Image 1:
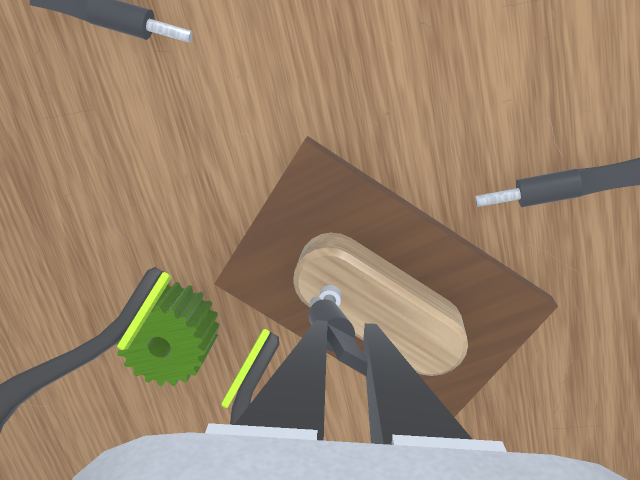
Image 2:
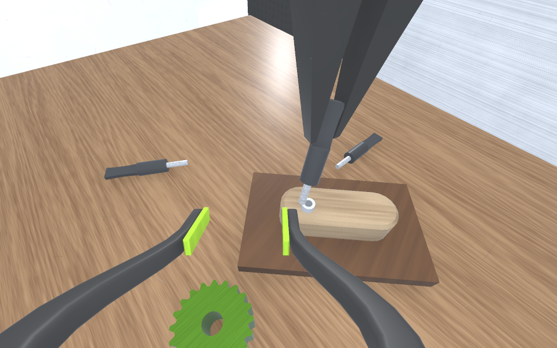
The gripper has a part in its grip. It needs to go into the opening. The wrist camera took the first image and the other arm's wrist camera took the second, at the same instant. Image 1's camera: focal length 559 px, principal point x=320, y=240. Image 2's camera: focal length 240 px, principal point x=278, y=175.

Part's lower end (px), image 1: x=315, y=302
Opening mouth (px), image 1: x=329, y=300
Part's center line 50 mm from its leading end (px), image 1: x=353, y=359
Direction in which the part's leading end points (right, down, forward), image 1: [-0.18, -0.16, 0.97]
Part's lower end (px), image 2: x=301, y=202
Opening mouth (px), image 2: x=308, y=203
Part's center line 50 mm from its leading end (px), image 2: x=332, y=107
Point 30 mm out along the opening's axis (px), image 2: x=318, y=165
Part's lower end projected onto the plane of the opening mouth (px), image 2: x=301, y=205
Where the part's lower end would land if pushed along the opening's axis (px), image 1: x=316, y=298
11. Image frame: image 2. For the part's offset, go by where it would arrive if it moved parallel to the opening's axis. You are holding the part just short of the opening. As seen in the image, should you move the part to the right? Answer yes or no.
Yes
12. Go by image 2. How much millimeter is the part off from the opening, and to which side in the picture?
3.4 mm to the left
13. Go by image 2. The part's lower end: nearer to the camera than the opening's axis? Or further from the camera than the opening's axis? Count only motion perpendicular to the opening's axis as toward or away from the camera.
Nearer
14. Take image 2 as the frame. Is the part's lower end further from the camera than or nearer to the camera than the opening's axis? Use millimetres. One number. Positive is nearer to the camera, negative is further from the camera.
+2.4
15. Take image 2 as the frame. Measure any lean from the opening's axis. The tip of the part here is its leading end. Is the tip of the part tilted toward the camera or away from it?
toward
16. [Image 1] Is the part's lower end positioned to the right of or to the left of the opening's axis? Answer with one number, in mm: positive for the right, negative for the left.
-4.2
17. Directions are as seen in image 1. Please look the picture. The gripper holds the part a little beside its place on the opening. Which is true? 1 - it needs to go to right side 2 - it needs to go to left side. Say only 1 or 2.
1
